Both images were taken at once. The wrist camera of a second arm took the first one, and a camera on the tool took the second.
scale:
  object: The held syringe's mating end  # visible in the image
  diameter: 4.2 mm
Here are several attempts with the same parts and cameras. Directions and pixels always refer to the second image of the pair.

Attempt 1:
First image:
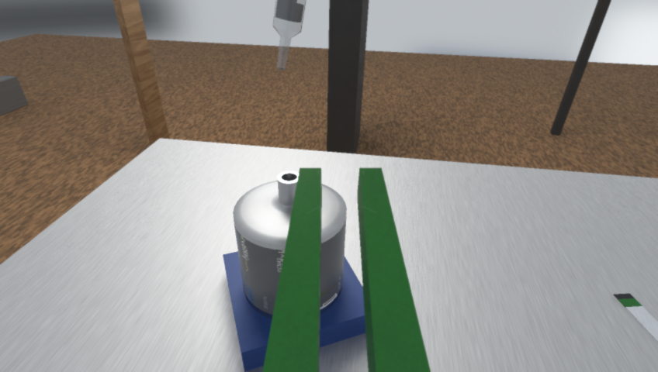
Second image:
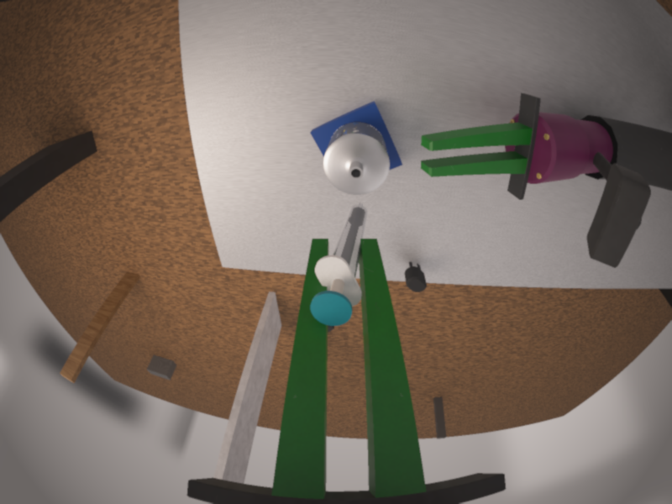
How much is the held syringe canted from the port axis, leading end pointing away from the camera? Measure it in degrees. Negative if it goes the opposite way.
+10
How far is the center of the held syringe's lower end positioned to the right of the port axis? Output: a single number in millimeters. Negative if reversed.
+4.1
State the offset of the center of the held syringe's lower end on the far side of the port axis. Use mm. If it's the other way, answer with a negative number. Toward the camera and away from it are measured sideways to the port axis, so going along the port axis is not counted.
+0.5
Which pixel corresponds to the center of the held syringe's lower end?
(360, 205)

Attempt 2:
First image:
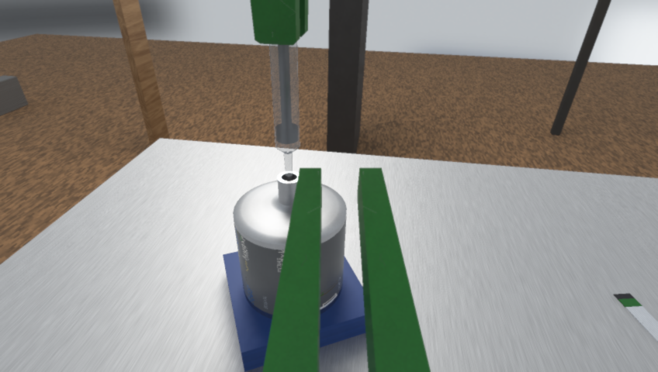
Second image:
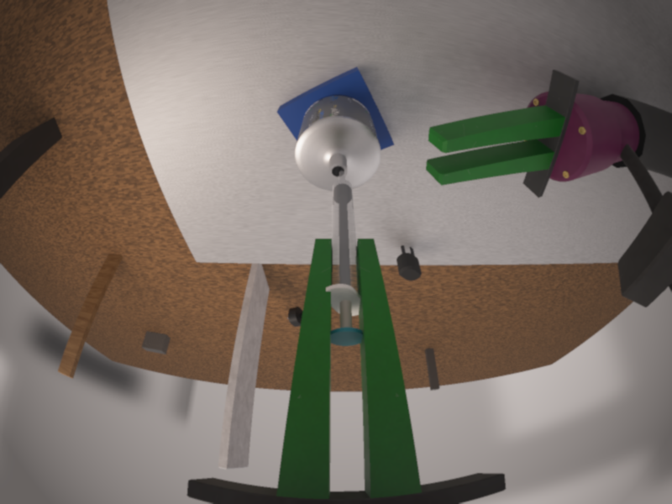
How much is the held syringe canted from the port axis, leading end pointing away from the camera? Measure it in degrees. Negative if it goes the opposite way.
0
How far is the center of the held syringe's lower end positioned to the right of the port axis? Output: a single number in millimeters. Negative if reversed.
+2.4
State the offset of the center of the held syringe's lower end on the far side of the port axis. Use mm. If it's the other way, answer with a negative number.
-0.4
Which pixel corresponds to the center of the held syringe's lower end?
(342, 173)

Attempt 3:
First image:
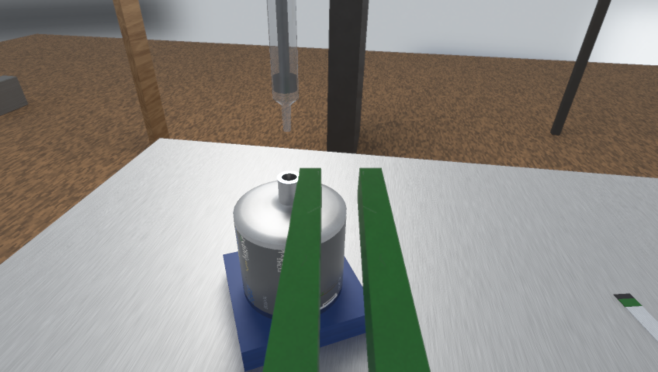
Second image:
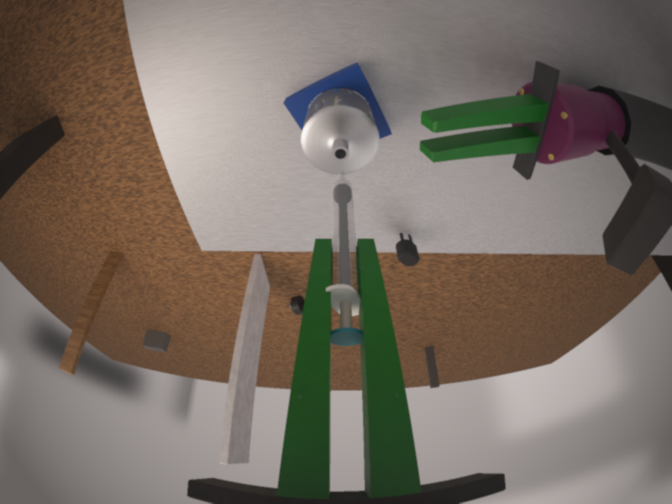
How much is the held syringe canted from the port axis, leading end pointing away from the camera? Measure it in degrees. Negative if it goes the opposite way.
0
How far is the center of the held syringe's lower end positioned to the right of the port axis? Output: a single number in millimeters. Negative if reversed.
+0.5
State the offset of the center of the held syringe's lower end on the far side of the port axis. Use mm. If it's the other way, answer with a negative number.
-0.1
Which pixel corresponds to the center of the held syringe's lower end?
(341, 173)

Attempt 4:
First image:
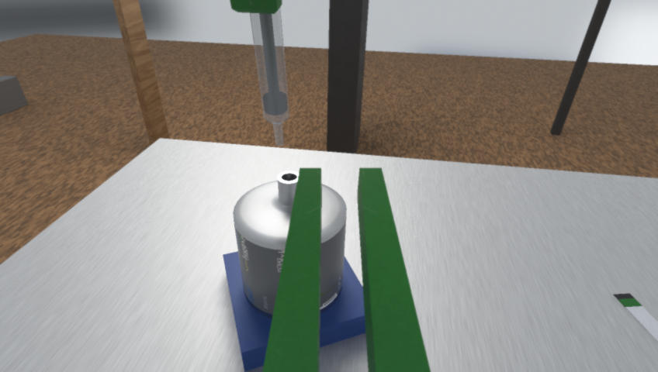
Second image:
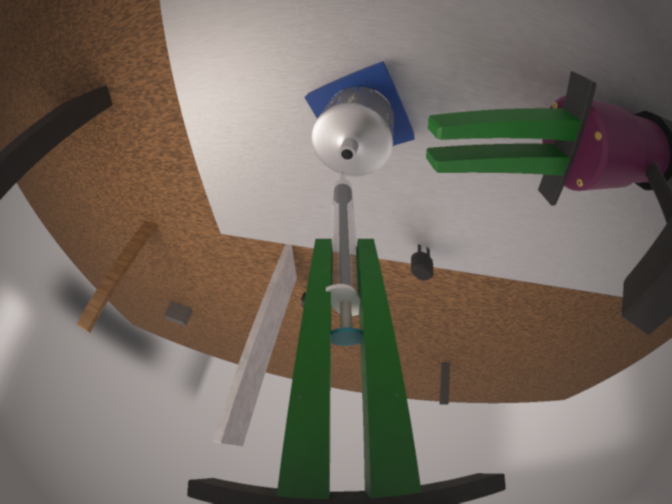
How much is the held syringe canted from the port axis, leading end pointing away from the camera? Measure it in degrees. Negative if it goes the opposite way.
+3
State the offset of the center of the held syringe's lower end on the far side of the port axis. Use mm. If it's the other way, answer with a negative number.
+3.7
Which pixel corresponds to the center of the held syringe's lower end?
(342, 173)
